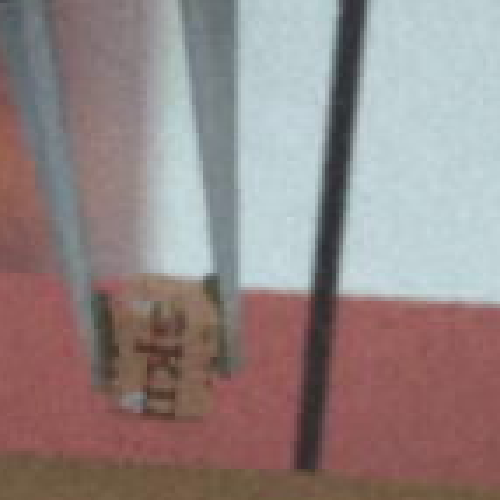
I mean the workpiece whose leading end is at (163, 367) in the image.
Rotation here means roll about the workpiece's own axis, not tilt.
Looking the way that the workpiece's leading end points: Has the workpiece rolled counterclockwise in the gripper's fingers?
Yes

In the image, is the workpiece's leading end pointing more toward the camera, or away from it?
Toward

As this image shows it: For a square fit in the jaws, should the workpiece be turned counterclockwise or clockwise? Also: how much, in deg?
Counterclockwise, 15°

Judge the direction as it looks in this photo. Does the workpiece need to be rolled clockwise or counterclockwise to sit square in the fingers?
Counterclockwise
